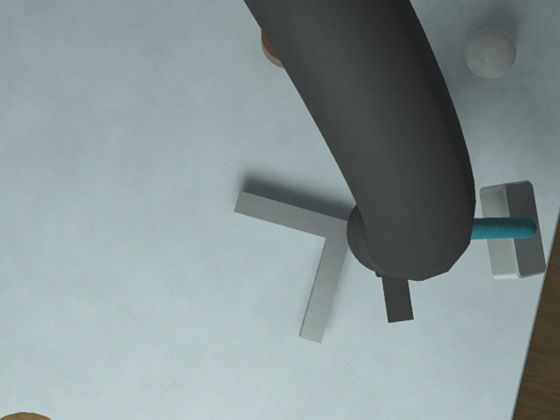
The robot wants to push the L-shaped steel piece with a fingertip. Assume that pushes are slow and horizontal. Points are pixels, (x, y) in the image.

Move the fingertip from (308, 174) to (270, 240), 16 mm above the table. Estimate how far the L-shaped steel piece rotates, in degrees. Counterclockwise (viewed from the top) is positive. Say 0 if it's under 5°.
31
